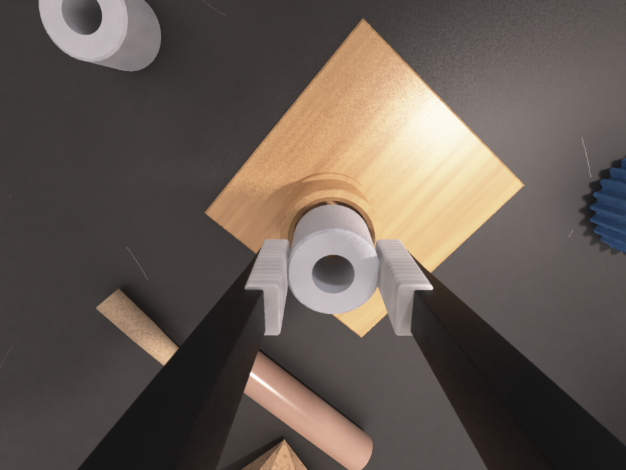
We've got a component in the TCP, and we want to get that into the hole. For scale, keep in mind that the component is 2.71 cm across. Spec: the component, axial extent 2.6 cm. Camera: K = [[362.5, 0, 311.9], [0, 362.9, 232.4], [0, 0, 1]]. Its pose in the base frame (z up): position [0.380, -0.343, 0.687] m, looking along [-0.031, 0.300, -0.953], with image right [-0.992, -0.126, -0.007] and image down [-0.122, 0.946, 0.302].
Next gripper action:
It's lined up and straight, so guide it straight in.
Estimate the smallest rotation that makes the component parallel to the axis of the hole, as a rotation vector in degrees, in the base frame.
[2, -1, 0]
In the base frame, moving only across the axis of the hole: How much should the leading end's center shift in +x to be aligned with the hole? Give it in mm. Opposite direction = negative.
0.0
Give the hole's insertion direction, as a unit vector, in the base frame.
[0.00, 0.00, -1.00]
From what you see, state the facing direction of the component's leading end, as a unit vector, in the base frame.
[-0.02, -0.04, -1.00]
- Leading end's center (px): [331, 241]
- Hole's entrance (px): [331, 239]
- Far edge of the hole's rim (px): [336, 275]
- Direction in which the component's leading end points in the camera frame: [0.03, -0.33, 0.94]
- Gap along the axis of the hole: 1.9 mm
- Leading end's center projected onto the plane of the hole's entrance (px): [331, 239]
